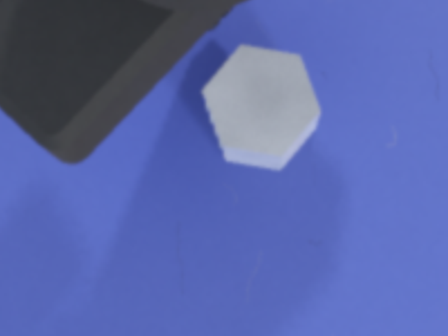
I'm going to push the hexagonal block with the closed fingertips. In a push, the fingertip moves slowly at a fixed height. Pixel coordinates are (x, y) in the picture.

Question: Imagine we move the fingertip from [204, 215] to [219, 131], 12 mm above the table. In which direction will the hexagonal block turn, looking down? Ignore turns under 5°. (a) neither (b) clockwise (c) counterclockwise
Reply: b
